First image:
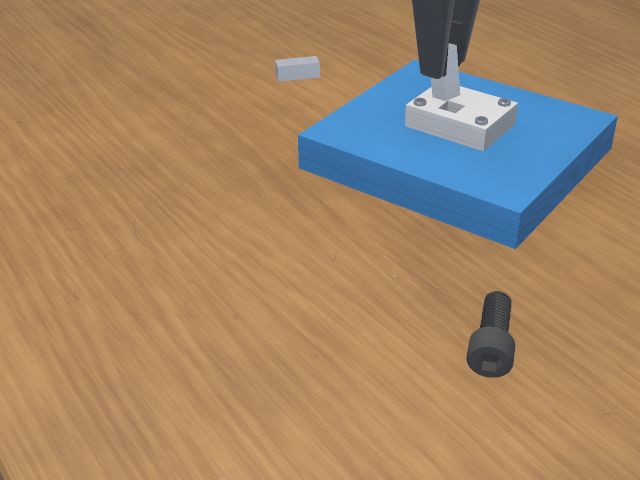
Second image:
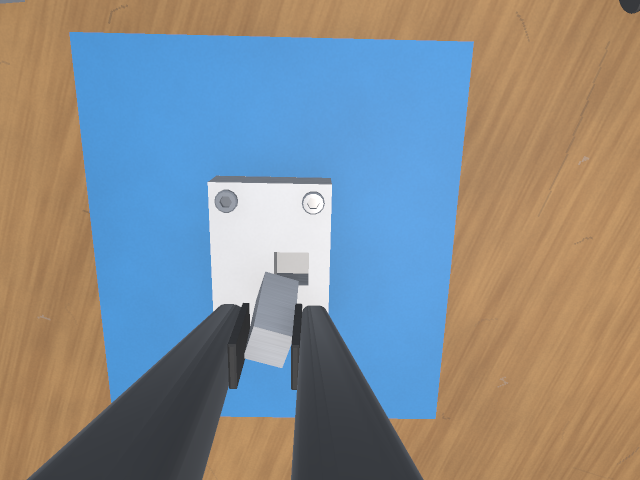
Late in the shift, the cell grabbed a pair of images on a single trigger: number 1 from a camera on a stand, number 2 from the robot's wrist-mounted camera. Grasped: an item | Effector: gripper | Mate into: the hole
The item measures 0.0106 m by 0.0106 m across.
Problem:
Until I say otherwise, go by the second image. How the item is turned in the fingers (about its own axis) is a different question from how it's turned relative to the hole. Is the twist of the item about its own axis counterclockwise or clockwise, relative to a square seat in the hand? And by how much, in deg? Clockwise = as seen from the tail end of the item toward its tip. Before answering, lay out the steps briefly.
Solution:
Across its tip, its midline runs from (260, 285) to (293, 295)
Square in the fingers, that would run from (260, 290) to (294, 290)
So it's rolled about 17° clockwise
=> 17° clockwise

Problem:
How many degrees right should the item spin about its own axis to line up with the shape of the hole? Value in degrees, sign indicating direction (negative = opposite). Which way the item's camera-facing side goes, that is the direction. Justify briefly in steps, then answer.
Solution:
Across its tip, its midline runs from (260, 285) to (293, 295)
Matched to the hole, that would run from (260, 290) to (294, 290)
So it's rolled about 17° right
=> -17

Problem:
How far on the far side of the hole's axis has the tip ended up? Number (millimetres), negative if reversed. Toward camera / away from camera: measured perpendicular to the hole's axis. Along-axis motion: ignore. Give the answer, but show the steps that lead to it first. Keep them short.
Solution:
The second image: tip at (277, 290), hole at (291, 268)
The first image: tip at (446, 96), hole at (451, 106)
Let g be the gap along the axis, d the offset away from the second image's camera, and s the offset to the right in the second image
s ≈ -3.2 mm
In the second image it looks 7.1 mm out along the axis: 0.34 g + 0.94 d + 0.03 s = 7.1
In the first image it looks 5.6 mm out along the axis: 0.89 g + 0.27 d - 0.36 s = 5.6
Solving: g = 3.0 mm, d = 6.6 mm
=> 6.6

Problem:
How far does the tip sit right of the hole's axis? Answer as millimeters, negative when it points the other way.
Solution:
-3.2

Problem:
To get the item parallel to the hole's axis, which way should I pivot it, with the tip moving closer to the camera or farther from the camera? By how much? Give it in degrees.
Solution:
10° farther

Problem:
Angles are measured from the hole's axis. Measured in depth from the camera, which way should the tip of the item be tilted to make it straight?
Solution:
Away from the camera
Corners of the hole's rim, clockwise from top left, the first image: (437, 108), (448, 100), (465, 105), (455, 113)
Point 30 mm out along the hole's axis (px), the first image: (456, 54)
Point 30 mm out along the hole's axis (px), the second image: (285, 308)
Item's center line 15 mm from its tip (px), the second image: (272, 318)
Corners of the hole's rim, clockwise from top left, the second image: (273, 252), (308, 252), (308, 285), (274, 284)
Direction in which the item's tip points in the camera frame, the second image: [0.00, -0.44, 0.90]
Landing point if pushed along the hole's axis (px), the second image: (278, 286)
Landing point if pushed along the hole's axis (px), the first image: (446, 101)

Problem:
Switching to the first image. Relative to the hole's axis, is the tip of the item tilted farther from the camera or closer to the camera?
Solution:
Closer
